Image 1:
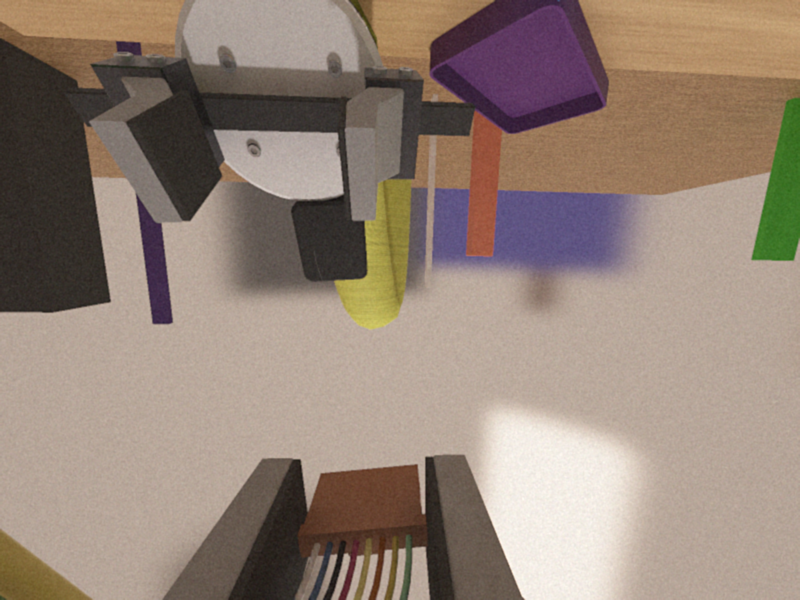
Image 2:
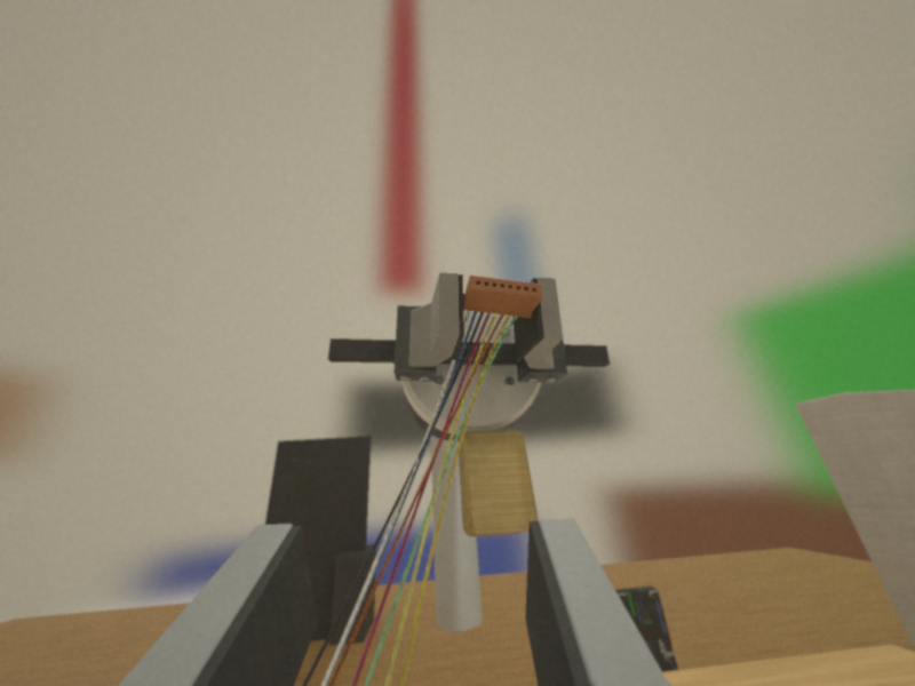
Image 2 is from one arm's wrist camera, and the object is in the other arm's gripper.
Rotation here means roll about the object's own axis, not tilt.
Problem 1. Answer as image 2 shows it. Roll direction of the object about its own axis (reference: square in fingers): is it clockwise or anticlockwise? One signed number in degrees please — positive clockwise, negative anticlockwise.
+5
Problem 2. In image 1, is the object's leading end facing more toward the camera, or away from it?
Away
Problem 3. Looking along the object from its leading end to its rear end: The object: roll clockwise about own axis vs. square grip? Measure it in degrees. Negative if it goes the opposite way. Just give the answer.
+5
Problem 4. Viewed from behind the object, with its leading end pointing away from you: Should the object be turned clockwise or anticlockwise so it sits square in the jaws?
Clockwise
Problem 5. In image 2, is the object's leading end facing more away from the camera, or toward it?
Toward
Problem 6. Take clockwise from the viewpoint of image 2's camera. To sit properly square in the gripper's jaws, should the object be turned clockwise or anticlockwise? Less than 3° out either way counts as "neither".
Anticlockwise
